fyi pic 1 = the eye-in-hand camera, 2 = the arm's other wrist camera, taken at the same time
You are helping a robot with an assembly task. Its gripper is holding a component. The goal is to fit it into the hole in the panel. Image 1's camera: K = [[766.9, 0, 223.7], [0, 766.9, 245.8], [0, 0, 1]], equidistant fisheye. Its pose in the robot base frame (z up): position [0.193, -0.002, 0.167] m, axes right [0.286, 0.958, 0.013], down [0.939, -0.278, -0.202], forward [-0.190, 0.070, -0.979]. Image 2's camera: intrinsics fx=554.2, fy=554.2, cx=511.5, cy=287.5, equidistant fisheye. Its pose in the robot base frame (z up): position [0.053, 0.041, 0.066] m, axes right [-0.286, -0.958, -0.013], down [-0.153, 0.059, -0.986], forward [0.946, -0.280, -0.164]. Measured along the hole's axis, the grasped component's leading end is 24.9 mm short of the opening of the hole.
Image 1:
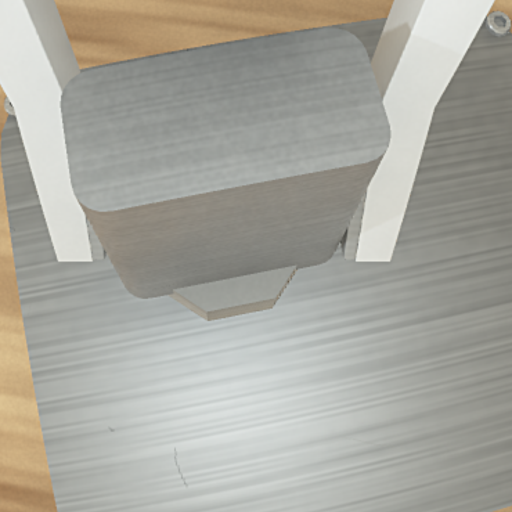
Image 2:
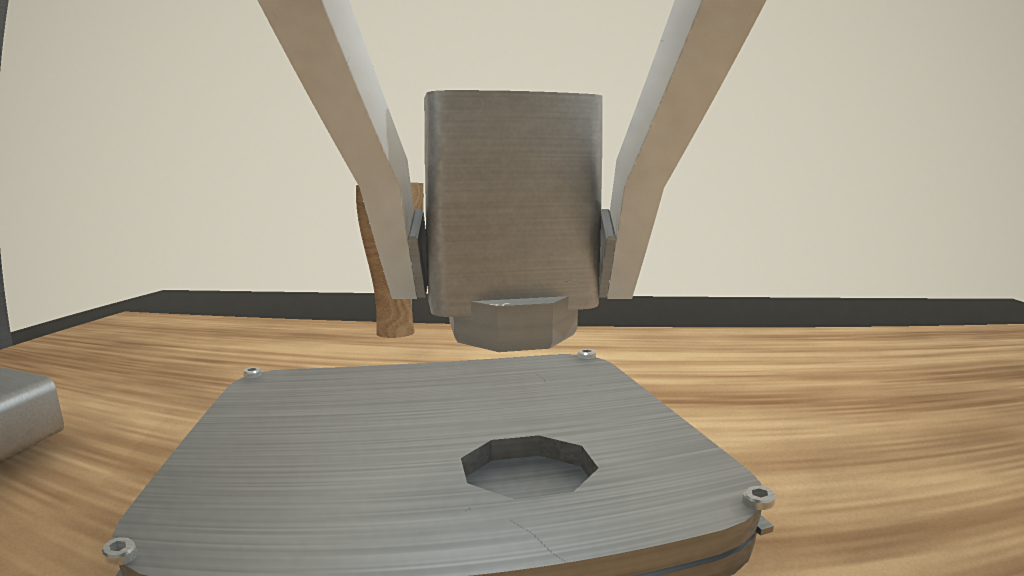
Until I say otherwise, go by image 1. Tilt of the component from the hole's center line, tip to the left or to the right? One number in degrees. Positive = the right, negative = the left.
1
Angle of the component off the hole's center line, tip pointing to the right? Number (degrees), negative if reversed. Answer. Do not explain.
1
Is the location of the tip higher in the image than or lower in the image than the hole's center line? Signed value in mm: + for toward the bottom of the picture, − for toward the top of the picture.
15
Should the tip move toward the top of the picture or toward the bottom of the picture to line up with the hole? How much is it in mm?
15 mm up
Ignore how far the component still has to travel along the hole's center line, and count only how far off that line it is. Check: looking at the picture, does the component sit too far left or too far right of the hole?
Too far right
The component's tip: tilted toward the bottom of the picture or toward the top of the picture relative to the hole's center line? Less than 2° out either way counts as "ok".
down
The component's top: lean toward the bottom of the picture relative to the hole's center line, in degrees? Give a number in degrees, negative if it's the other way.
-4
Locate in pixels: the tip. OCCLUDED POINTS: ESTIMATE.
x=224, y=242
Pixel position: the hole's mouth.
x=207, y=195
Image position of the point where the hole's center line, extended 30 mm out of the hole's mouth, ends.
x=206, y=149
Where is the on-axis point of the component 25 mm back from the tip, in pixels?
x=224, y=193
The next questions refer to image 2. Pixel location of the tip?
x=511, y=331
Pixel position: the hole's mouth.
x=528, y=463
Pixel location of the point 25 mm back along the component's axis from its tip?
x=511, y=218
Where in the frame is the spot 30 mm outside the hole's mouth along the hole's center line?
x=527, y=324
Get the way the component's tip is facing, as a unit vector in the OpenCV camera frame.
[0.00, 0.97, 0.24]
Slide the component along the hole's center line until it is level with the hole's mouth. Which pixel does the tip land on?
x=513, y=434
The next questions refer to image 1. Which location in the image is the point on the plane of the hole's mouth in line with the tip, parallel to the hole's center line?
x=222, y=267
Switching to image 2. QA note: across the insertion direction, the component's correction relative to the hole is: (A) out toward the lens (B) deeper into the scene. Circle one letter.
A
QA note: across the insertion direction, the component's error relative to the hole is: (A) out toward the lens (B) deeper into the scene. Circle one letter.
B
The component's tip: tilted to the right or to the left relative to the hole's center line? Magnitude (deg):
1° left
